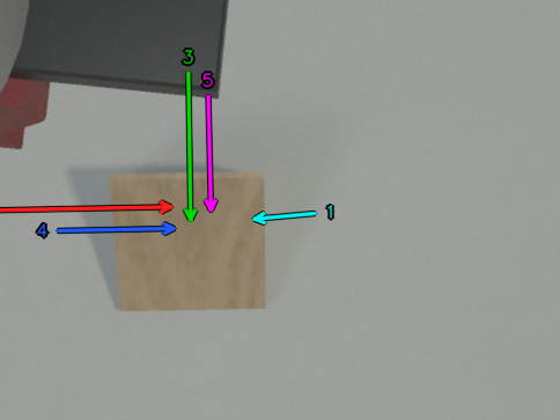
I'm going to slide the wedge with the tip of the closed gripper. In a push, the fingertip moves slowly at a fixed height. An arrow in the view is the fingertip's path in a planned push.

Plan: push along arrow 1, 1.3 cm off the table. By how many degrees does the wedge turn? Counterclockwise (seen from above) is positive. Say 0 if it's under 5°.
0
